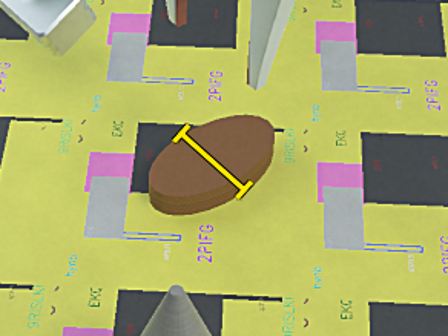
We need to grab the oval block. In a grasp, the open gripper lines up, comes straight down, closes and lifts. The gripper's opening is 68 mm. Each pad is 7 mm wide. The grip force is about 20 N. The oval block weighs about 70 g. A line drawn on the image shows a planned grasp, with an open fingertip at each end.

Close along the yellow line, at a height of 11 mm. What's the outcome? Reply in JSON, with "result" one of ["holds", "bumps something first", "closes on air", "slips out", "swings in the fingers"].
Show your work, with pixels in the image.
Open fingertips: (181, 133) and (244, 189)
Way in: clear.
The fingers overlap it by 7 mm from their tips.
Width at the pads: 54 mm
Once gripped, the pads press on it head-on.
Weight: about 70 g
Center of mass: (212, 164), 0 mm horizontally from the middle of where it's gripped
The pads can hold that.
Answer: {"result": "holds"}
